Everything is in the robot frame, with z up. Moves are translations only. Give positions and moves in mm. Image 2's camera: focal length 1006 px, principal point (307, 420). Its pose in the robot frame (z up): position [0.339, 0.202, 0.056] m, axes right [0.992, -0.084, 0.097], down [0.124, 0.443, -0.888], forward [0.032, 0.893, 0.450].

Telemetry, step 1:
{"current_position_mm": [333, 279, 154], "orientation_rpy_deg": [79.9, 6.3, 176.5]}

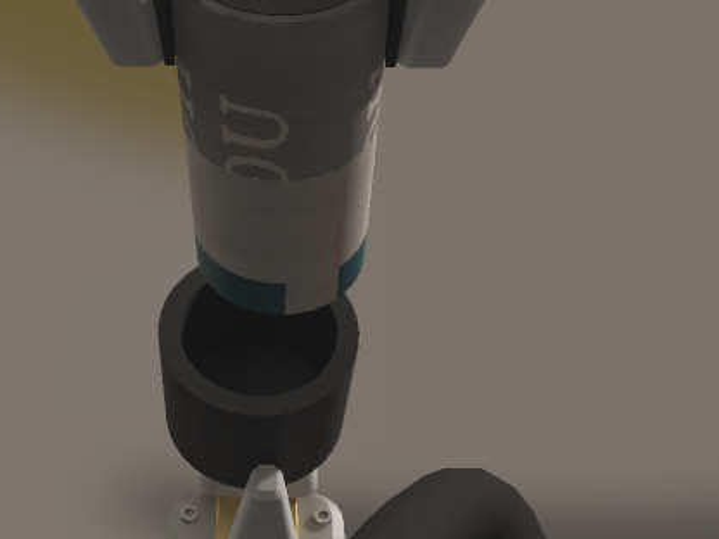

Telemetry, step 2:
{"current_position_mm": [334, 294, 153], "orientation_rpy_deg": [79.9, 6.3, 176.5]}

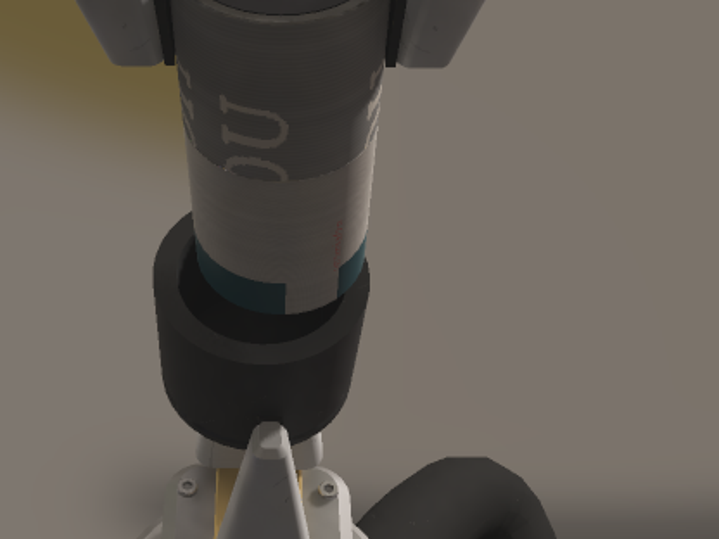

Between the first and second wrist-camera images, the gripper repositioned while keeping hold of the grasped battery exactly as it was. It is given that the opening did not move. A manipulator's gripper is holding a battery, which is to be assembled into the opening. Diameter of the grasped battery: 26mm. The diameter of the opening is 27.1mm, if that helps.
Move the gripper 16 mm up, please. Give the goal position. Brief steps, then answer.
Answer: Now at [334, 294, 153]
Move by [0, 0, 16]
x: 334 + 0 = 334
y: 294 + 0 = 294
z: 153 + 16 = 169
Answer: [334, 294, 169]
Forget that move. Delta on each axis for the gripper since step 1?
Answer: [1, 15, -1]
